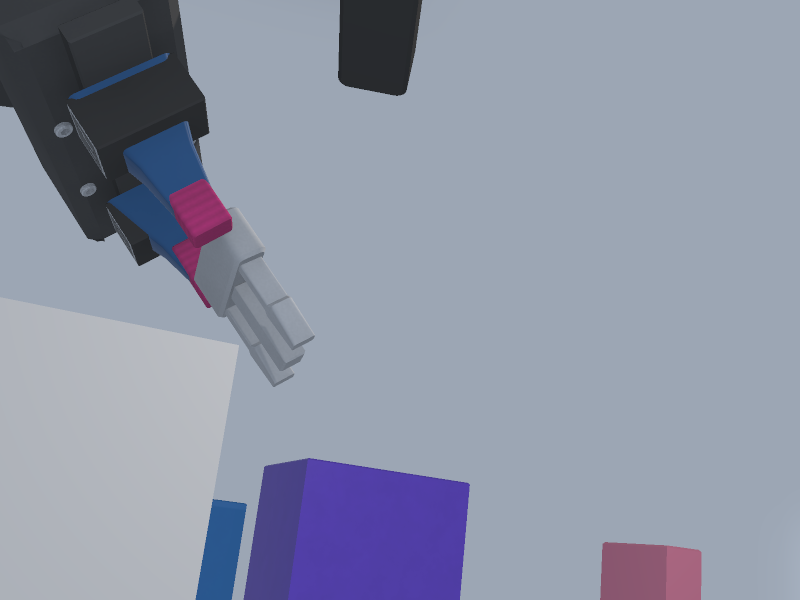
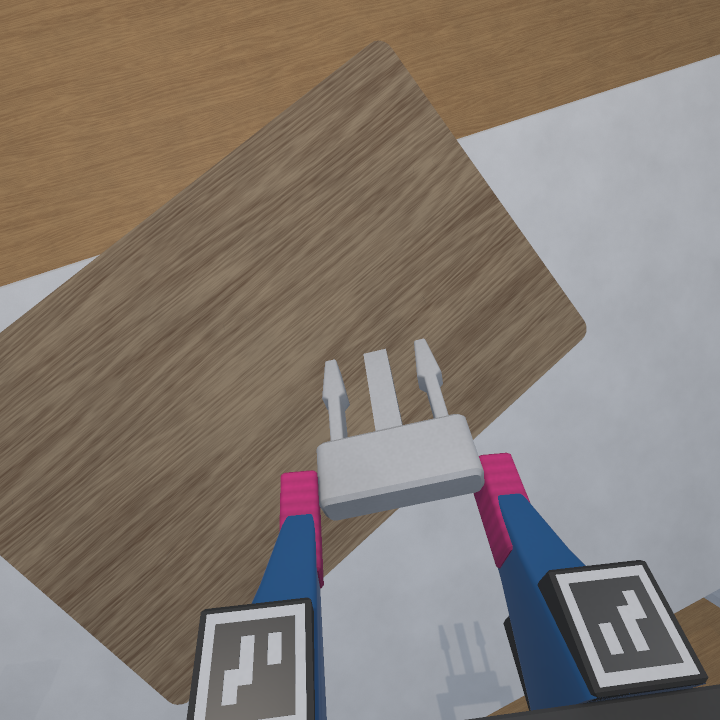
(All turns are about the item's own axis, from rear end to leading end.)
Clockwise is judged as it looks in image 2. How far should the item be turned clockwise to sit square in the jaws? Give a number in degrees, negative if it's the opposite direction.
13
